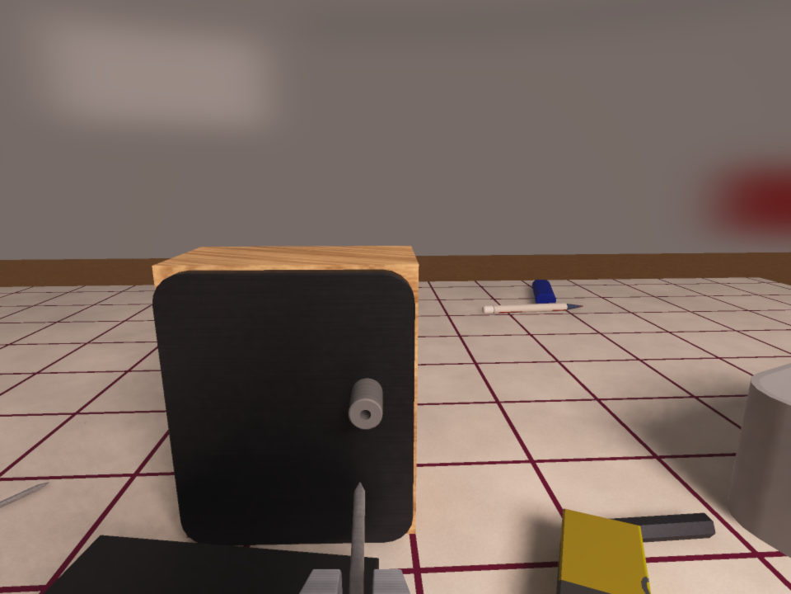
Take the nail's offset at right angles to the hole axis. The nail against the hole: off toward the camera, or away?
toward the camera
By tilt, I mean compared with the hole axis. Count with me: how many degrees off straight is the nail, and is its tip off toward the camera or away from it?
2.5 degrees, away from the camera.
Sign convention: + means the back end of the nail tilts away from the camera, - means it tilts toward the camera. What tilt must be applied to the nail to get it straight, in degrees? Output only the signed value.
+2.5
